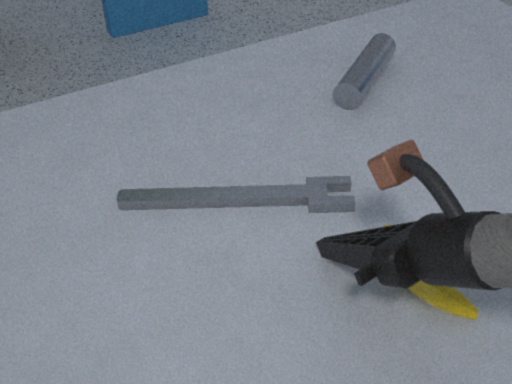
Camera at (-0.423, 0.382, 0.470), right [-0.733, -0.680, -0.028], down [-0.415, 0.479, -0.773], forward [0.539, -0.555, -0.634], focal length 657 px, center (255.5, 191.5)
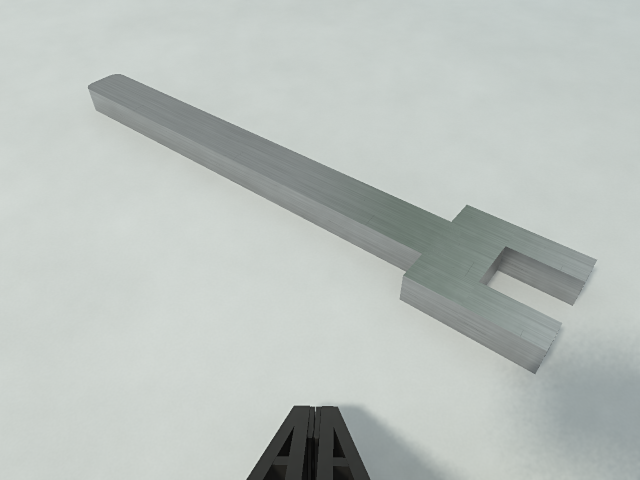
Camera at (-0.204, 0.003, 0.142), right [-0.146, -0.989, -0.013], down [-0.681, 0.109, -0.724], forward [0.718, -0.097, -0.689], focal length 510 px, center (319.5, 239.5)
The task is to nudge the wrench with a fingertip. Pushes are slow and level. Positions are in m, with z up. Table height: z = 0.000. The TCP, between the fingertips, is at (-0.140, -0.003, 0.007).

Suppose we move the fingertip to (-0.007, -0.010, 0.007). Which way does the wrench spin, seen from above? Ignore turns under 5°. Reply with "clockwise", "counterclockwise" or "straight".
straight

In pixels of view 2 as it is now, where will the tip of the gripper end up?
(289, 157)

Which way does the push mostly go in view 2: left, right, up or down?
up
